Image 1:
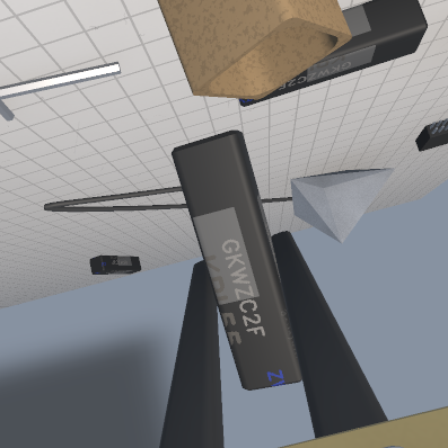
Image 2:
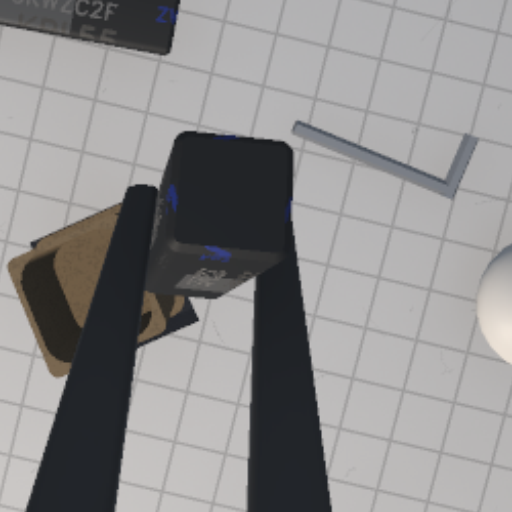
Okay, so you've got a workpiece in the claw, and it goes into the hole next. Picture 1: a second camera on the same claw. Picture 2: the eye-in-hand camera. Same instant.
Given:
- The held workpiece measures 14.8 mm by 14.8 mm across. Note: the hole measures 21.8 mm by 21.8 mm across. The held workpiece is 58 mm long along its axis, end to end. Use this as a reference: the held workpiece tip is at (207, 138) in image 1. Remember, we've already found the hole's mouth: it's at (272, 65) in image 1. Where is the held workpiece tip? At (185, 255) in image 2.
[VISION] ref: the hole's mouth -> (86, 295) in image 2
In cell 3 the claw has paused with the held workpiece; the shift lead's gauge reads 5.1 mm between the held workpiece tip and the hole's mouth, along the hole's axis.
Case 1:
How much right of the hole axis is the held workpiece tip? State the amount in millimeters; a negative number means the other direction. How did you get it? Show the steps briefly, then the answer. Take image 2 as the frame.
Tip at (185, 255), hole at (86, 295)
Gap along the axis ≈ 5.1 mm
Pushed straight in, it lands at (186, 253)
Its miss has a component of 99.9 px right
Scale that way ≈ 5.22 px/mm
Offset = 99.9 / 5.22 = 19.1 mm
So: 19.1
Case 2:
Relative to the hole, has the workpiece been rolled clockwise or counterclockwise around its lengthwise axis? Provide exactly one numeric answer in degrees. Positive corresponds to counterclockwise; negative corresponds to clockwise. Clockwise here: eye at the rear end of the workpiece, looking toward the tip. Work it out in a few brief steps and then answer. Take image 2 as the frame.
Across its tip, its midline runs from (150, 252) to (219, 259)
Matched to the hole, that would run from (153, 269) to (216, 242)
So it's rolled about 29° clockwise
So: -29
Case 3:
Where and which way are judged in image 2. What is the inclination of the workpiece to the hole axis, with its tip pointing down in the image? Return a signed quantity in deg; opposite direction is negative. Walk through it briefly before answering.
Tip at (185, 255)
50 mm back along its center line: (223, 205)
If it were straight, that would be at (169, 291)
The difference has a component of 84.5 px up in the image
At about 8.07 px/mm, that's 84.5 / 8.07 = 10.5 mm
Its rear end leans asin(10.5 / 50) = 12° that way, so its tip points down in the image
So: 12
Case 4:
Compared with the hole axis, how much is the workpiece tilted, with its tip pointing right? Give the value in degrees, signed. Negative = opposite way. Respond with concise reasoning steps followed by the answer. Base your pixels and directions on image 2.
Tip at (185, 255)
50 mm back along its center line: (223, 205)
If it were straight, that would be at (169, 291)
The difference has a component of 54.0 px right
At about 7.97 px/mm, that's 54.0 / 7.97 = 6.8 mm
Its rear end leans asin(6.8 / 50) = 8° that way, so its tip points left
So: -8
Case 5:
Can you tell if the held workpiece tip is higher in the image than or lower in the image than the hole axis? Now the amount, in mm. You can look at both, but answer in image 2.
higher, 8.0 mm
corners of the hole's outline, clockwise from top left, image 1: (197, 92), (289, 21), (347, 39), (261, 96)
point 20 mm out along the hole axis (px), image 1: (310, 161)
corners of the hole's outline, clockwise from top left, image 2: (12, 265), (115, 219), (160, 325), (56, 372)
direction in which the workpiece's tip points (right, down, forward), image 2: [-0.07, 0.30, 0.95]
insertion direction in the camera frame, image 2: [0.07, 0.10, 0.99]
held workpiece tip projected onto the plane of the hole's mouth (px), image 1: (199, 117)
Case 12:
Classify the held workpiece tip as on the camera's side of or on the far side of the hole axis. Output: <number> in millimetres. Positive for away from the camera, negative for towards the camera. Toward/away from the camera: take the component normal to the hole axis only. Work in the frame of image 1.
10.8
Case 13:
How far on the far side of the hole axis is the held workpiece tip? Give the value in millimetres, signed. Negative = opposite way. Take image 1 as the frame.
10.8
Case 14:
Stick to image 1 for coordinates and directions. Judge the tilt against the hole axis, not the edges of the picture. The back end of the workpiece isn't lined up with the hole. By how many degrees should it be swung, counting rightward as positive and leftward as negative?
+6°
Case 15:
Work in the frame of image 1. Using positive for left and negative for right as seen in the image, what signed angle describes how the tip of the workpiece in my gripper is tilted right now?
-6°
